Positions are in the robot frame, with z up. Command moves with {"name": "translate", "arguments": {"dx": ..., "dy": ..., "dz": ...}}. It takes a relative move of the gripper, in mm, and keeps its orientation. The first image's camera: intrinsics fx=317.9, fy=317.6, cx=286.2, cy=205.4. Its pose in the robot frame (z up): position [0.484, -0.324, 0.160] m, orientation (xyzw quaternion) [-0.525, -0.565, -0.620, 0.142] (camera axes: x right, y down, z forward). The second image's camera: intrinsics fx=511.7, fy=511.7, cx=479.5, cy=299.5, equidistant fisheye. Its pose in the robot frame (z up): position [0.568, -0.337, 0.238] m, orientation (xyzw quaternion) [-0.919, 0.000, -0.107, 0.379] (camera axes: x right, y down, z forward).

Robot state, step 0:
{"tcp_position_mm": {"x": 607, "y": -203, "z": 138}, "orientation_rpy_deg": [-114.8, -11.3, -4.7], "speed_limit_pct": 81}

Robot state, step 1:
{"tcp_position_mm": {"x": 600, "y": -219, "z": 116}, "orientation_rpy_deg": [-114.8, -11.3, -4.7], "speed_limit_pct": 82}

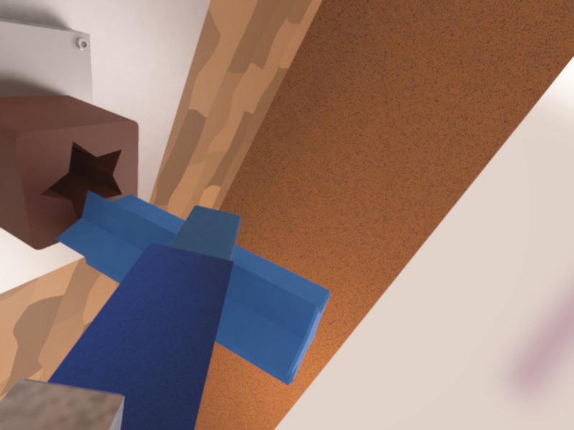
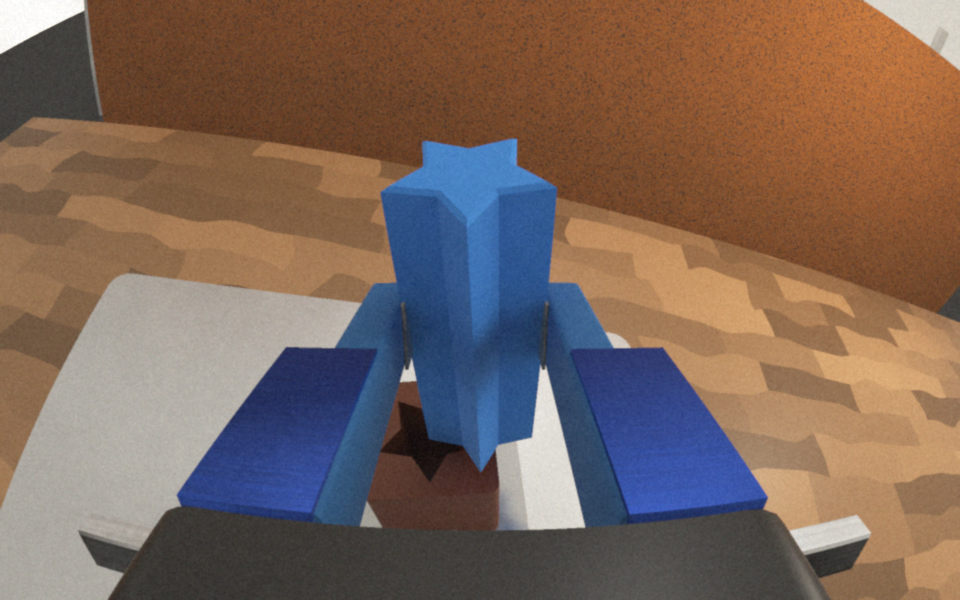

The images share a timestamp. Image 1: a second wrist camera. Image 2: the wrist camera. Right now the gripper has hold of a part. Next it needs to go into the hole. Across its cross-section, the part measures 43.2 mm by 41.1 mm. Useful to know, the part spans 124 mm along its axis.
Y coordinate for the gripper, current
-219 mm
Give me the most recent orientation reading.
[-114.8, -11.3, -4.7]
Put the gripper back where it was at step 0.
{"name": "translate", "arguments": {"dx": 7, "dy": 16, "dz": 22}}
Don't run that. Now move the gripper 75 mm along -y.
{"name": "translate", "arguments": {"dx": 0, "dy": -75, "dz": 0}}
